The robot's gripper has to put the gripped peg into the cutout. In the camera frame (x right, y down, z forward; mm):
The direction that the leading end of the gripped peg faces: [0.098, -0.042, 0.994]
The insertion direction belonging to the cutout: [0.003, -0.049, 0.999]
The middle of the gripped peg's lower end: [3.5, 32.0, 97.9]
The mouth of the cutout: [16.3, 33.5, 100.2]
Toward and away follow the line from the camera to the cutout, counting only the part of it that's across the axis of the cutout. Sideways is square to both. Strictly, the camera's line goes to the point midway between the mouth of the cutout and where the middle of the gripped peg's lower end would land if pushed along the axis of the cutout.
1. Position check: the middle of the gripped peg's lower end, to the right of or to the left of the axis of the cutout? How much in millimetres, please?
Left, 12 mm

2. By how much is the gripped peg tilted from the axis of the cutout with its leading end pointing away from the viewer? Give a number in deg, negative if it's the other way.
2

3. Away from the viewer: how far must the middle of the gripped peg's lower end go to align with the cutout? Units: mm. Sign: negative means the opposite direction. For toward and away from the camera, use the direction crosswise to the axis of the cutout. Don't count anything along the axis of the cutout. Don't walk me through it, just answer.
5

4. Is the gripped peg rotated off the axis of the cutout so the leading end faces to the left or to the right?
Right
